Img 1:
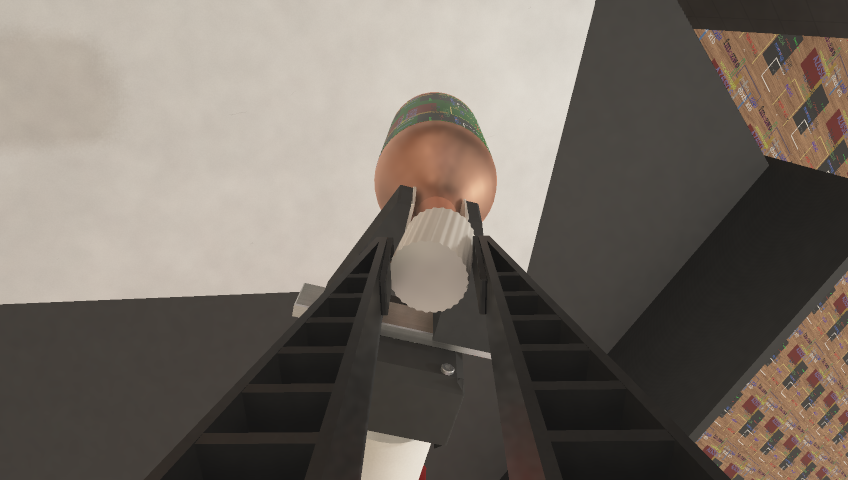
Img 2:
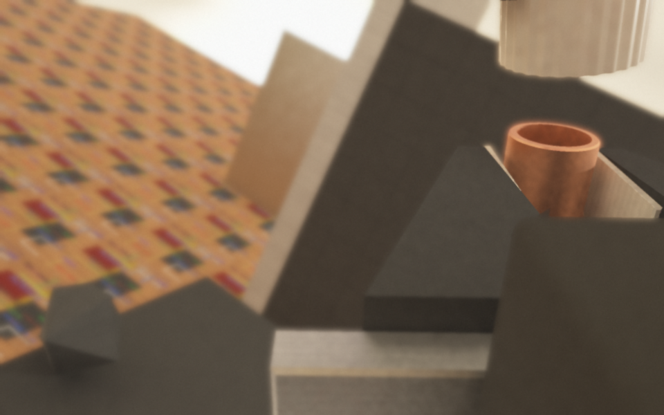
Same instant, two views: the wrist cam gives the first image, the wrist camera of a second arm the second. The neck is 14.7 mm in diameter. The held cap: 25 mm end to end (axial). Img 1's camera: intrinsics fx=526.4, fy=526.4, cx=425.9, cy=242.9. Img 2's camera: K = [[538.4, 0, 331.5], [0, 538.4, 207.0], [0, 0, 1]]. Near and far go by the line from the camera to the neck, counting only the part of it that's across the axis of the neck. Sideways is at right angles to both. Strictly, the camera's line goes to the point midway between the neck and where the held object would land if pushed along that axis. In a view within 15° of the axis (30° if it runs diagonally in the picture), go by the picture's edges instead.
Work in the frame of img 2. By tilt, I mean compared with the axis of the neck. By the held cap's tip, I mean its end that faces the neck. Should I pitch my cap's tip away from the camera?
No.
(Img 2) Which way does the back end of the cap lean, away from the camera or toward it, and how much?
Toward the camera, 6 degrees.
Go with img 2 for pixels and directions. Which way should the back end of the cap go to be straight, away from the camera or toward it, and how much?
Away from the camera, 6 degrees.
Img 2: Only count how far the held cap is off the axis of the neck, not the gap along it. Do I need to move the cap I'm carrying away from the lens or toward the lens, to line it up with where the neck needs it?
I need to move it toward the lens.
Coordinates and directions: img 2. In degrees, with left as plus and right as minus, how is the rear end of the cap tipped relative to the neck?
+6°
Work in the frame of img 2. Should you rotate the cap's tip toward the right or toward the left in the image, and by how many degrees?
Toward the left, 6°
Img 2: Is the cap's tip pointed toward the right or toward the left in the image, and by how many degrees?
Toward the right, 6°
